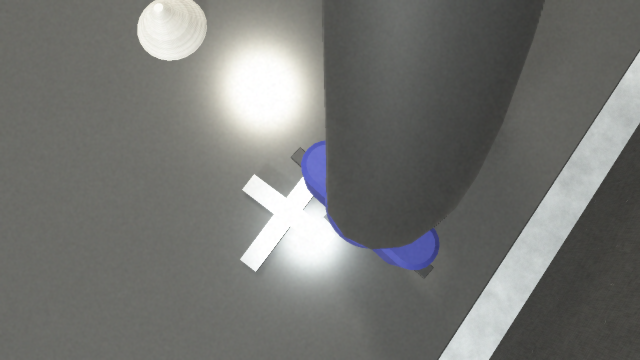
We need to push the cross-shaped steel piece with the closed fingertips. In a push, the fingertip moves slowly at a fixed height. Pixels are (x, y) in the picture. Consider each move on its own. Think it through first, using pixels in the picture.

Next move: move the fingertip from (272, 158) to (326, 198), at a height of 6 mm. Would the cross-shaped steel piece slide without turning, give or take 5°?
Center of mass: (288, 212)
Looking along the push, its line passes 31 mm left of the center of mass.
Pushing on the left turns it clockwise.
Answer: No.

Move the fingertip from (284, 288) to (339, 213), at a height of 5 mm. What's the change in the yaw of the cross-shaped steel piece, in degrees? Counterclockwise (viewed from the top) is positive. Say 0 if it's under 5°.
Center of mass: (288, 212)
Looking along the push, its line passes 38 mm right of the center of mass.
Pushing on the right turns it counterclockwise.
Answer: 40

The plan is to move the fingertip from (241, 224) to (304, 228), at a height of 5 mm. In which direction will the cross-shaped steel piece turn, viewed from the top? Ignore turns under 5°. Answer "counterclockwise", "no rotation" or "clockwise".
Center of mass: (288, 212)
Looking along the push, its line passes 14 mm right of the center of mass.
Pushing on the right turns it counterclockwise.
Answer: counterclockwise
